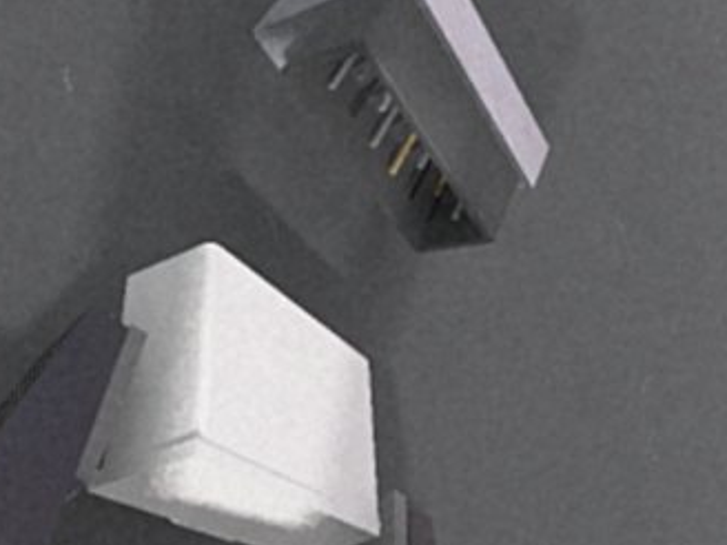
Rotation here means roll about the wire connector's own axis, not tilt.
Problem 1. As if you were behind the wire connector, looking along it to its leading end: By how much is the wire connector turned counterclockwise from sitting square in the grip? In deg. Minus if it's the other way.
-16.5

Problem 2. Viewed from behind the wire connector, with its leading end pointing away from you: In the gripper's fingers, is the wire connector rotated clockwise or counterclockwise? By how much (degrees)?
clockwise, 16.5°

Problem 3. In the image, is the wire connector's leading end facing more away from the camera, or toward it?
away

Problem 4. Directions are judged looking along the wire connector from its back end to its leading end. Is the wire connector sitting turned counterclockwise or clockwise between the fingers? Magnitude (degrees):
clockwise, 16.5°
